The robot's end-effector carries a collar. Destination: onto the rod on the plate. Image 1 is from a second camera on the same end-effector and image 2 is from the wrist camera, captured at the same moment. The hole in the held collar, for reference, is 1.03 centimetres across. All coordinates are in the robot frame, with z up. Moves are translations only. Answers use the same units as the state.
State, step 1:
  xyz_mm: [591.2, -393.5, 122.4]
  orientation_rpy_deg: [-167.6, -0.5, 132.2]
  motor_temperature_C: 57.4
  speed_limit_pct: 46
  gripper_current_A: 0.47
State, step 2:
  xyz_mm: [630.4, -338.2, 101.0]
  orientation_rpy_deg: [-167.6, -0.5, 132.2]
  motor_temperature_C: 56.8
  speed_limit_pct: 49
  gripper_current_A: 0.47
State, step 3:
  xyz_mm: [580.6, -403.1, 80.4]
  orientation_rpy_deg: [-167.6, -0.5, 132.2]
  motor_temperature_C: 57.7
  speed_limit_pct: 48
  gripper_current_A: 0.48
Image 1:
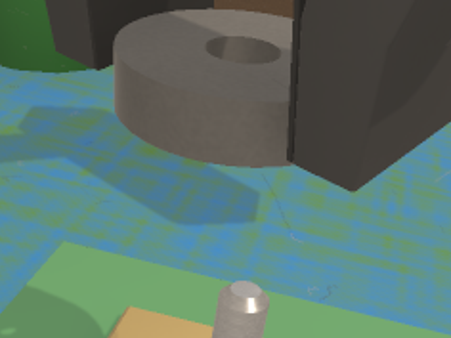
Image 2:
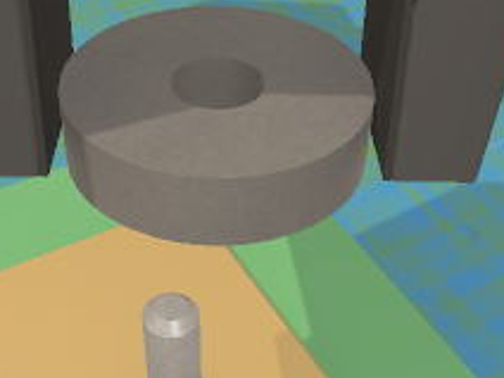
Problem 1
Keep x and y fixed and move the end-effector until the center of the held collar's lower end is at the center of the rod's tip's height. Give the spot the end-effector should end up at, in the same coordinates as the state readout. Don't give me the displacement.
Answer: [580.6, -403.1, 53.6]
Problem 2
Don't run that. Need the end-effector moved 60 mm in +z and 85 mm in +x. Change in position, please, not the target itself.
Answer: [85.0, 0.0, 60.0]
